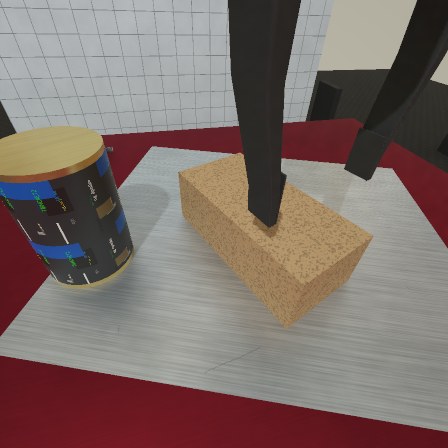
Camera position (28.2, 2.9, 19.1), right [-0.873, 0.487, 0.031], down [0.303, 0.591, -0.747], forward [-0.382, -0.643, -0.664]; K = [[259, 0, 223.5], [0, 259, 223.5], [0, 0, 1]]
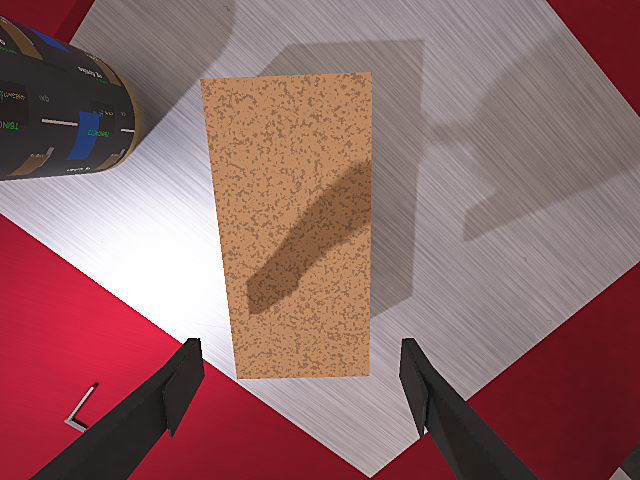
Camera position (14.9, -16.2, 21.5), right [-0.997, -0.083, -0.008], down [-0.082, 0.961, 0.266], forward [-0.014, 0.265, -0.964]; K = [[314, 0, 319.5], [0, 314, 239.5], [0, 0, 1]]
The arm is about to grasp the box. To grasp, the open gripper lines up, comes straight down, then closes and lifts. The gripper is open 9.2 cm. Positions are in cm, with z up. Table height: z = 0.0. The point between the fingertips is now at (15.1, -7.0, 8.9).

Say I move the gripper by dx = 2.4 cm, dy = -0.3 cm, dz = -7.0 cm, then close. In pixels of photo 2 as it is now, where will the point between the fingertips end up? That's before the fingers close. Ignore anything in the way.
(272, 286)

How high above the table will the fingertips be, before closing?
1.9 cm

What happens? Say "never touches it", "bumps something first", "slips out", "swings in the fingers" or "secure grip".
bumps something first

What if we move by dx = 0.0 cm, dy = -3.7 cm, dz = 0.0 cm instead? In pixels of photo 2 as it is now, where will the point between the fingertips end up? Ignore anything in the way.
(307, 284)

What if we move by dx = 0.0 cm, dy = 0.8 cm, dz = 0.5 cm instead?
(299, 379)
